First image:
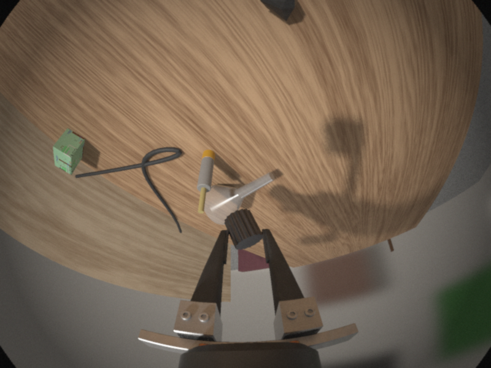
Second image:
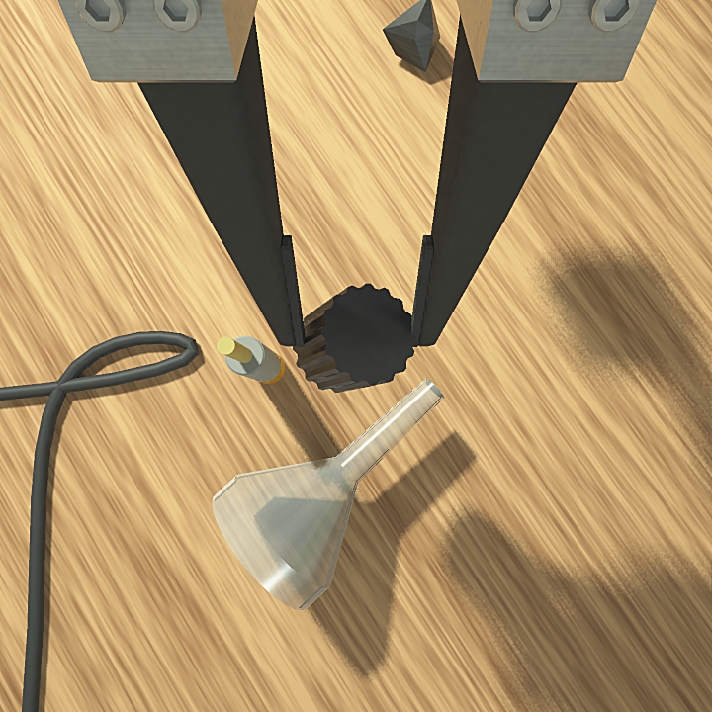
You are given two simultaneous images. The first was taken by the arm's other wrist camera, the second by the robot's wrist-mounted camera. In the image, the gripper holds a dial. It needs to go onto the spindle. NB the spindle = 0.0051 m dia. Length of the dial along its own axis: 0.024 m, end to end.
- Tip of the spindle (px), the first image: (200, 212)
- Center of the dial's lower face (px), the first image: (237, 217)
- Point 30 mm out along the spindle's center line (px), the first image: (197, 246)
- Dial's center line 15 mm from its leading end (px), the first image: (245, 232)
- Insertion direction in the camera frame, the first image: [-0.03, -0.80, 0.60]
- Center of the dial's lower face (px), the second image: (335, 348)
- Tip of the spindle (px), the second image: (225, 345)
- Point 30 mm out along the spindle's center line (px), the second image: (190, 327)
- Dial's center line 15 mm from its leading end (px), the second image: (356, 339)
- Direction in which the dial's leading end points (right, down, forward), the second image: [-0.38, 0.15, 0.91]
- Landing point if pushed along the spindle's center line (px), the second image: (336, 350)
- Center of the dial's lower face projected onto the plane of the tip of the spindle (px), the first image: (237, 212)
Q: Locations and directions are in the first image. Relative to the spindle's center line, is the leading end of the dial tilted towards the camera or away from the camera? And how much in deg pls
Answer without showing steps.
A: 5° away
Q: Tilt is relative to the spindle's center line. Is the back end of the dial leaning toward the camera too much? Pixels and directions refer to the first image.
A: Yes
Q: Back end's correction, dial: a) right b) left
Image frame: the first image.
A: b
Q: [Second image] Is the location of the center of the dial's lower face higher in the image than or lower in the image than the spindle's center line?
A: Lower
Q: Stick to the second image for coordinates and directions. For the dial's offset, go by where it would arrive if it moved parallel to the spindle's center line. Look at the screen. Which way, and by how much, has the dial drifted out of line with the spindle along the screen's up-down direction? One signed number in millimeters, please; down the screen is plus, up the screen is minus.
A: +1.5 mm
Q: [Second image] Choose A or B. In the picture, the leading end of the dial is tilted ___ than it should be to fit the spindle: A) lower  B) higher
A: A
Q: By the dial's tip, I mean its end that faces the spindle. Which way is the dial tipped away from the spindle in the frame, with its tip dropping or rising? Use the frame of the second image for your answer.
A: dropping
